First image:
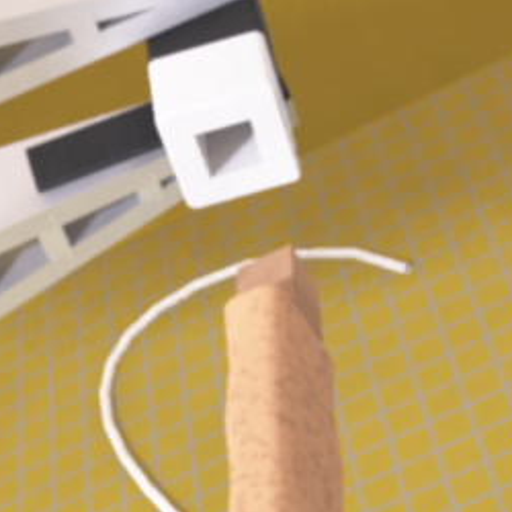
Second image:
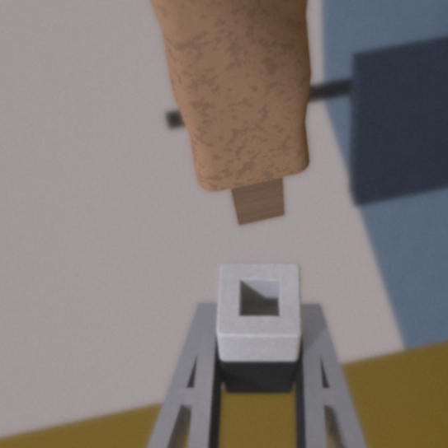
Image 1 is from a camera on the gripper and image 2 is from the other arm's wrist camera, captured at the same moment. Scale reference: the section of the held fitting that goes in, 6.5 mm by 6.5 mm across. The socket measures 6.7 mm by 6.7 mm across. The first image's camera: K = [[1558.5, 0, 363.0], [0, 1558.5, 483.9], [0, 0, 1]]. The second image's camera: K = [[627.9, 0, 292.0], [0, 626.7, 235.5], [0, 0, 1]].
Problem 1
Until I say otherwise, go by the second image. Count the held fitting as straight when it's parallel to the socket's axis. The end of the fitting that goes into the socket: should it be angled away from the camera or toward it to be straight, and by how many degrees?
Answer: Toward the camera, 5°
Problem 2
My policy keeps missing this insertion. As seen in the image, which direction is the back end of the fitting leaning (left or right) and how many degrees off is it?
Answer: Left, 4 degrees
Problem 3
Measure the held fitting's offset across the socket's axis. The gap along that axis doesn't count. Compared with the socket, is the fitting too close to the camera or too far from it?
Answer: Too far
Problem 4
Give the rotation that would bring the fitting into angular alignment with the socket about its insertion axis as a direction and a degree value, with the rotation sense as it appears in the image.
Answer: clockwise 13 deg
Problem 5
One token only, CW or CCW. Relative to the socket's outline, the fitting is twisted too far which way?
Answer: CCW
